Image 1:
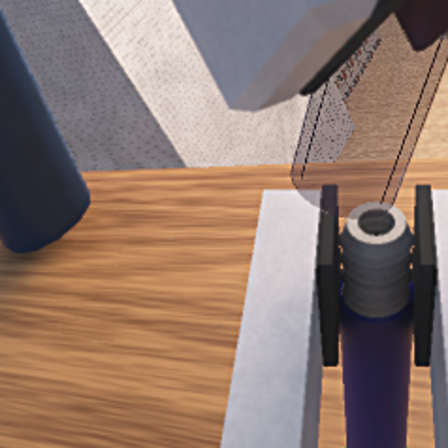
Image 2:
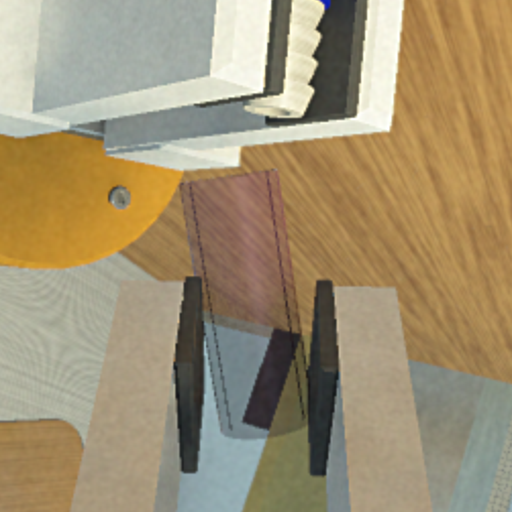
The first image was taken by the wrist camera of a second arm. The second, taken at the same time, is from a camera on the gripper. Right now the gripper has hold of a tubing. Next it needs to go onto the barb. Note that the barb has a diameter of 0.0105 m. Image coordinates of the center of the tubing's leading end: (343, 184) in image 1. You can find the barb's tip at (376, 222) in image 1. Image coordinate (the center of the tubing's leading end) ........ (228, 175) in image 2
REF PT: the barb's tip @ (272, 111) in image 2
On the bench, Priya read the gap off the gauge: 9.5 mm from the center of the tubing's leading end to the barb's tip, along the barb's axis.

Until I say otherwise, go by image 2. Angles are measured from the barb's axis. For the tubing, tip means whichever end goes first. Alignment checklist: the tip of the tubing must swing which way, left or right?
right
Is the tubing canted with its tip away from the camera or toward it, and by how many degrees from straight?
Tip toward the camera, 6°
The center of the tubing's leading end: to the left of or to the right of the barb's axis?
Left
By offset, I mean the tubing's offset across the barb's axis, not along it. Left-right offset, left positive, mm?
5.0 mm
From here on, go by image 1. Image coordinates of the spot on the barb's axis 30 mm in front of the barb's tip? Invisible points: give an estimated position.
(376, 28)
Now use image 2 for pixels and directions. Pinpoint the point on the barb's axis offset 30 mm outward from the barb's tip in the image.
(246, 327)
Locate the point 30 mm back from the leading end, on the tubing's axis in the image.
(261, 385)
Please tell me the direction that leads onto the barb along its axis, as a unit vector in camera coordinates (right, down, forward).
[0.12, -0.99, -0.07]
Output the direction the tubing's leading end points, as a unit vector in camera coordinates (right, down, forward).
[-0.15, -0.97, -0.17]
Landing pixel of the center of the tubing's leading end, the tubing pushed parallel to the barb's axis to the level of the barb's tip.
(236, 106)
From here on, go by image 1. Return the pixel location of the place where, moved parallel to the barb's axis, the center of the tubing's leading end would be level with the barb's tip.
(345, 236)
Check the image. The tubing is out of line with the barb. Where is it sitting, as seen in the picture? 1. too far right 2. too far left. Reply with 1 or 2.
2
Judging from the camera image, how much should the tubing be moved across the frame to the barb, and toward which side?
4.3 mm toward the right
